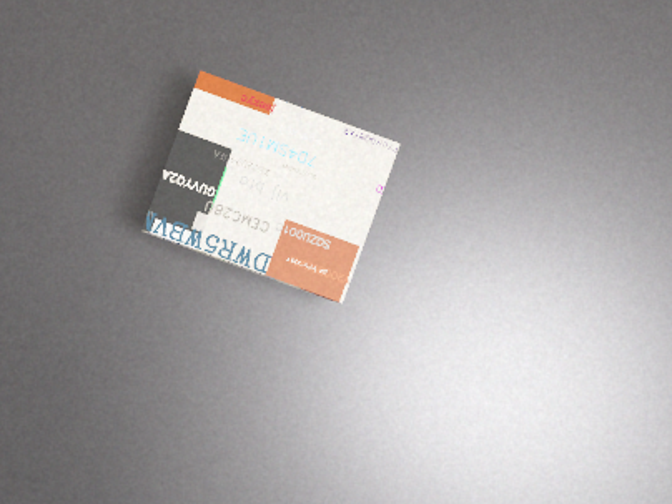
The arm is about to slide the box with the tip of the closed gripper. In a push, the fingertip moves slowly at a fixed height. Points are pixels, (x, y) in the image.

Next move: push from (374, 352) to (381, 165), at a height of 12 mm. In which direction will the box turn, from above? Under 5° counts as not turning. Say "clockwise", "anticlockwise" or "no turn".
anticlockwise
